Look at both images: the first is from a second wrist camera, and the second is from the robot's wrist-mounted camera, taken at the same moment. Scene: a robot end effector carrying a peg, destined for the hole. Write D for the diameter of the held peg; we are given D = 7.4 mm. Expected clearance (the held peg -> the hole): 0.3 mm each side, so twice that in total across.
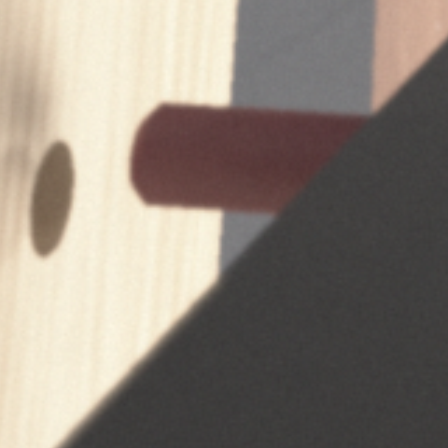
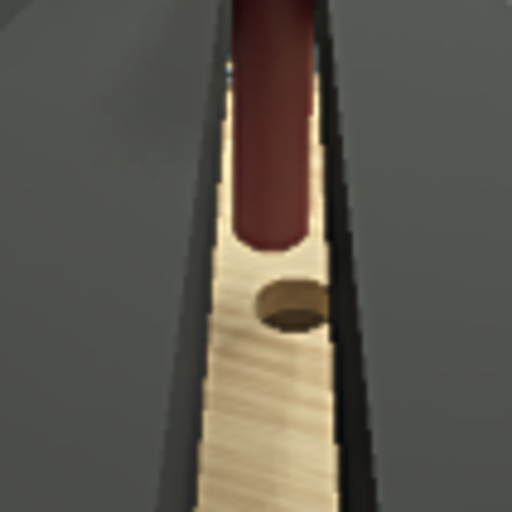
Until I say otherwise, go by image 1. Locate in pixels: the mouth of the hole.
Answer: (52, 198)
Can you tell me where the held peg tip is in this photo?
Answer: (141, 152)
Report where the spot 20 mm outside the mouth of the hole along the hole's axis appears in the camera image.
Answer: (333, 206)
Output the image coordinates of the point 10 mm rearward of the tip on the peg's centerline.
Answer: (278, 161)
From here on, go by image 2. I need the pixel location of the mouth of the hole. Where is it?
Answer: (295, 304)
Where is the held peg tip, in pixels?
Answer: (270, 237)
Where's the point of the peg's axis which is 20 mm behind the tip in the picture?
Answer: (273, 48)
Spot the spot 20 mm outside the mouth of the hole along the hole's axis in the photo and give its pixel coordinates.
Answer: (289, 116)
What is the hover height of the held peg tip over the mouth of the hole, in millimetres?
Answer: 5.4 mm
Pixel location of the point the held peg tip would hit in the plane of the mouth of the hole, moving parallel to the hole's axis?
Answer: (272, 284)
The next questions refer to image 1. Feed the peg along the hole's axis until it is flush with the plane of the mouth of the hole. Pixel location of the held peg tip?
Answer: (67, 150)
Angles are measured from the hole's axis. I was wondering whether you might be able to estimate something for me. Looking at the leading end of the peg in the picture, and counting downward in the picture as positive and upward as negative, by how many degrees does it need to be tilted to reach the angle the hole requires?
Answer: +2.1°
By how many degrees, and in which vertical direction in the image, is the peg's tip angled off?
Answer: 2.1° up
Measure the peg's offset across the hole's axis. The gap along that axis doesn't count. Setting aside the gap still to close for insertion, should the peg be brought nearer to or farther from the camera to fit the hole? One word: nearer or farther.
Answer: nearer
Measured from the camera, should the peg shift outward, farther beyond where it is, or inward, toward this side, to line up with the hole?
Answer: Inward
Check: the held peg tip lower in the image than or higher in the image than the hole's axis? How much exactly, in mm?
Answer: Higher, 3.3 mm
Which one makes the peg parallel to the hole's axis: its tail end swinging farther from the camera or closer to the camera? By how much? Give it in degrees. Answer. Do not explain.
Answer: Closer, 1.2°
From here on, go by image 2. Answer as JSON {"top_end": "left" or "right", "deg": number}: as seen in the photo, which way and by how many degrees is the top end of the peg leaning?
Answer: {"top_end": "right", "deg": 2.4}
